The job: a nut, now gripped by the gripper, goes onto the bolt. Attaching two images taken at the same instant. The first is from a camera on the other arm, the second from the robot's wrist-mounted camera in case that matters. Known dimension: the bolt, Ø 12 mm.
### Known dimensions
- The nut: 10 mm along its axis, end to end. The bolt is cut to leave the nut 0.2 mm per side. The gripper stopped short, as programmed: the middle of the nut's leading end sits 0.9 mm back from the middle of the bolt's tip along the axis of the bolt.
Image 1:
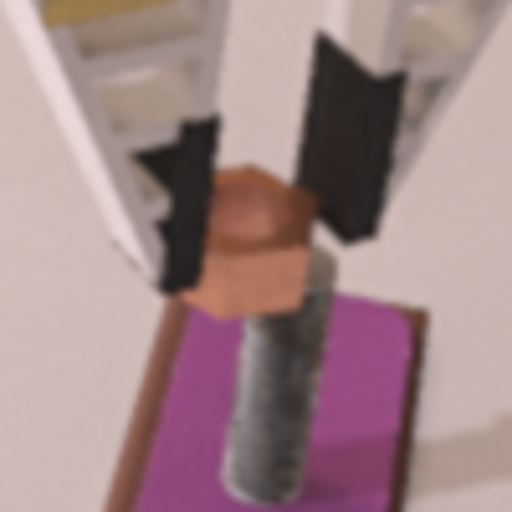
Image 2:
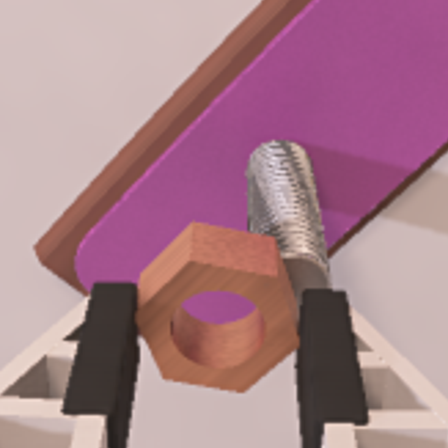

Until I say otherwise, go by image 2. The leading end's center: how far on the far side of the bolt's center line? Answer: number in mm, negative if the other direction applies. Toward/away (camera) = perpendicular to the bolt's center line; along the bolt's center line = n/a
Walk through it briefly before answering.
Image 2: leading end at (219, 287), bolt at (290, 289)
Image 1: leading end at (233, 271), bolt at (297, 261)
Let g be the gap along the axis, d the offset away from image 2's camera, and s the offset to the right in image 2
s ≈ -9.9 mm
In image 2 it looks -1.2 mm out along the axis: 0.54 g + 0.84 d + 0.06 s = -1.2
In image 1 it looks -2.7 mm out along the axis: 0.81 g - 0.43 d + 0.39 s = -2.7
Solving: g = 0.8 mm, d = -1.2 mm
=> -1.2

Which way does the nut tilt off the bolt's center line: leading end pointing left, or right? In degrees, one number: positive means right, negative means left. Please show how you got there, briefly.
Leading end at (219, 287)
10 mm back along its center line: (218, 329)
If it were straight, that would be at (217, 329)
The difference has a component of 0.1 px right
At about 7.73 px/mm, that's 0.1 / 7.73 = 0.0 mm
Its rear end leans asin(0.0 / 10) = 0° that way
=> 0

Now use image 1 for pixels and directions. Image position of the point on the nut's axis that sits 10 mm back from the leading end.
(241, 210)

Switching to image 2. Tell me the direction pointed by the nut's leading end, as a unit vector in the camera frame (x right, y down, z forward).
[-0.01, -0.50, 0.86]

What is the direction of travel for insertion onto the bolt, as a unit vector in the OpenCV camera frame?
[0.00, -0.50, 0.87]

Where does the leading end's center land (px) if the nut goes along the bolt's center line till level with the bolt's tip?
(219, 284)

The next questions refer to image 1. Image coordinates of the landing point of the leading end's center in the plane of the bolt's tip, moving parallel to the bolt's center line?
(232, 276)

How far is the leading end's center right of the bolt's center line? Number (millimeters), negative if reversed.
-8.3

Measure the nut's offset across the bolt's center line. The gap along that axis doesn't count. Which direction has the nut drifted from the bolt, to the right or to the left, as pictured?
It has drifted to the left.
